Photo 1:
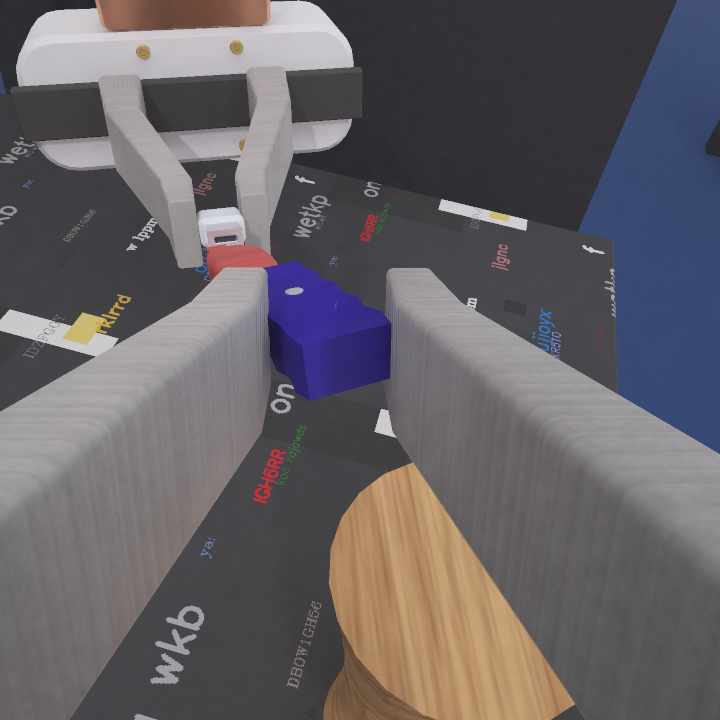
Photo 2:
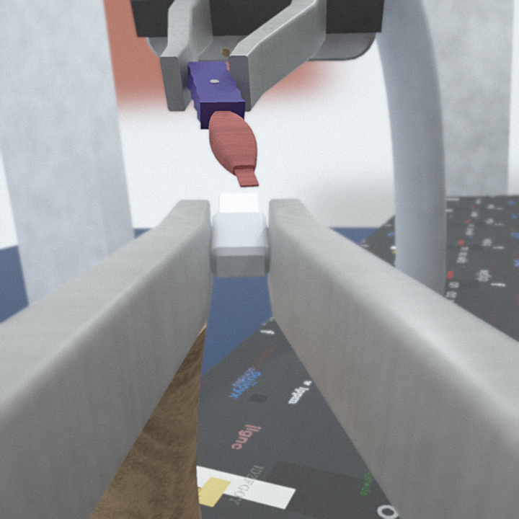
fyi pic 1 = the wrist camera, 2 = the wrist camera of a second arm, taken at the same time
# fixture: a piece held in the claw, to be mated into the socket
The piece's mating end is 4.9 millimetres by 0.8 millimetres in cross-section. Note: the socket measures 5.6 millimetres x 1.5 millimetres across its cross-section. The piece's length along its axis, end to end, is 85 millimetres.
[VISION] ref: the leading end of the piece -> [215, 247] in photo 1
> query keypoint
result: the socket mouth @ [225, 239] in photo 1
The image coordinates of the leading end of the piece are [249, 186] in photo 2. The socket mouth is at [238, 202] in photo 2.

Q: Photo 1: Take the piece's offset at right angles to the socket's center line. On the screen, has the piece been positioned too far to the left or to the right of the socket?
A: It has been positioned too far to the left.

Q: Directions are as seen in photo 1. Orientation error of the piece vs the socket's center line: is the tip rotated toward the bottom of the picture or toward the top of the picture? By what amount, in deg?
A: 1° down

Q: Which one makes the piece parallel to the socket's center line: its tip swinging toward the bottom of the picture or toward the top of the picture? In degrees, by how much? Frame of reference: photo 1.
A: 1° up

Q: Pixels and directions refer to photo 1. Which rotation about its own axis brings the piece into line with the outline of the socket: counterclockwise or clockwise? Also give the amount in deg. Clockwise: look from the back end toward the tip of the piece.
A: 3° clockwise
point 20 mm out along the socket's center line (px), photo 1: [232, 257]
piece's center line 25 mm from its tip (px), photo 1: [241, 269]
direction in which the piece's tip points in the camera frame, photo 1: [-0.39, -0.33, 0.86]
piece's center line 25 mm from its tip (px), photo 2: [232, 142]
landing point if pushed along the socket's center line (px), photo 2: [251, 202]
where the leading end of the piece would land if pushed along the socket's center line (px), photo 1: [213, 240]

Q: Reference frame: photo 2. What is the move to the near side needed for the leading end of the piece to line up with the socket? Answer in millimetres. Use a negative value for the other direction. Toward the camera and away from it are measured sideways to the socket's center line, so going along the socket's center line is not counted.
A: 0

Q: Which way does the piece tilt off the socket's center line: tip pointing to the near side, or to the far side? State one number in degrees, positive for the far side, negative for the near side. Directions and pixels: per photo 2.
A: 1

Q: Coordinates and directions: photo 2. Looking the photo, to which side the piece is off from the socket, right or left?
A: Right

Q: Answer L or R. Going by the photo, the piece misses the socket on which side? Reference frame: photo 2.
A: R
